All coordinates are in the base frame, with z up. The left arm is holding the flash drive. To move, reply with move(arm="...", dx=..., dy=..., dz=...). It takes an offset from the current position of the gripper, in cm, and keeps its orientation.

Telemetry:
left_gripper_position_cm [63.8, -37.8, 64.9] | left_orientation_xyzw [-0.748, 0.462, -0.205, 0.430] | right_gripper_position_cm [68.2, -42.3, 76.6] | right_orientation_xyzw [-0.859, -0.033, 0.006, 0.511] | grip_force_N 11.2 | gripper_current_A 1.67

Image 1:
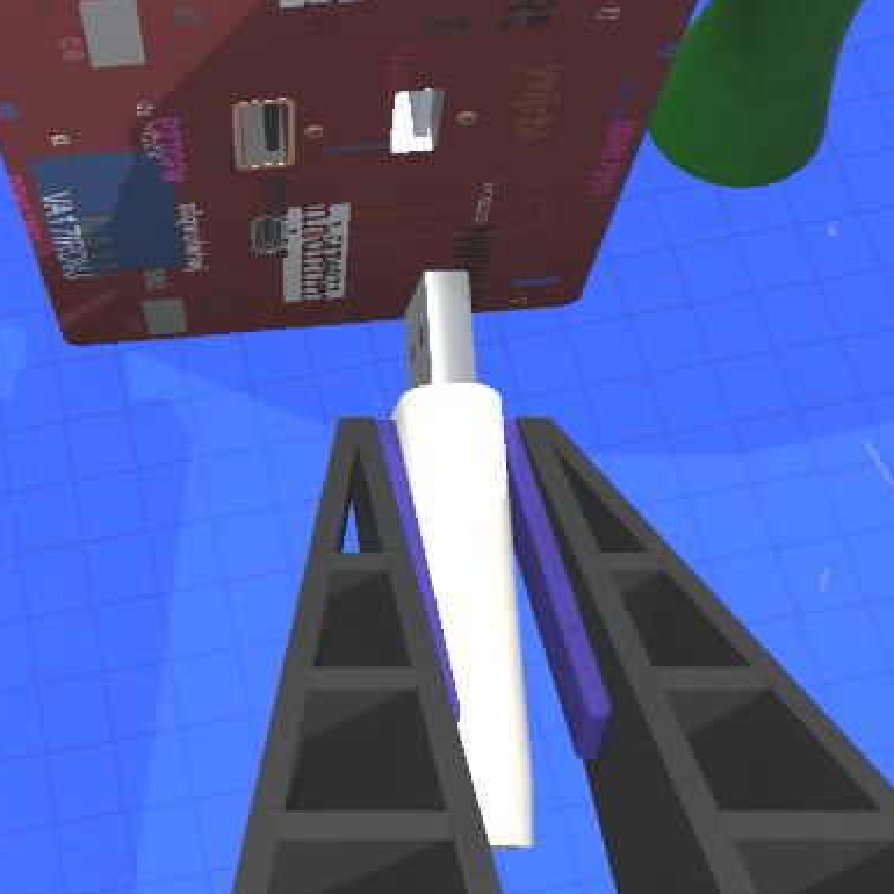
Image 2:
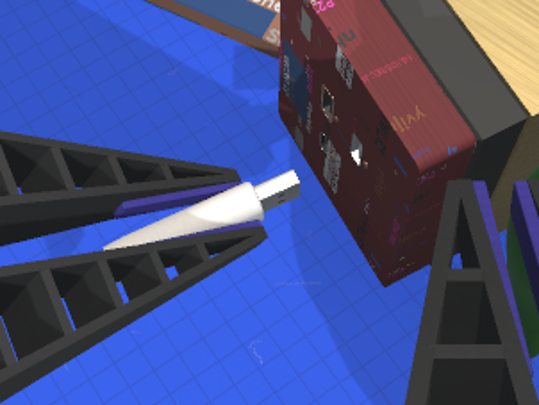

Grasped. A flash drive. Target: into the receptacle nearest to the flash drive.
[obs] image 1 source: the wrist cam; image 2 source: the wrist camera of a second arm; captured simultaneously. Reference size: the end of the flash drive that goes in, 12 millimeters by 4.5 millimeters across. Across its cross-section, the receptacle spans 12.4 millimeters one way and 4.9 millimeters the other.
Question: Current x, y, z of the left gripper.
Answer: [63.8, -37.8, 64.9]
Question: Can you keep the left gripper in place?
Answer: move(arm="left", dx=0.0, dy=0.0, dz=0.0)
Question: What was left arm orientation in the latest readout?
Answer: [-0.748, 0.462, -0.205, 0.430]
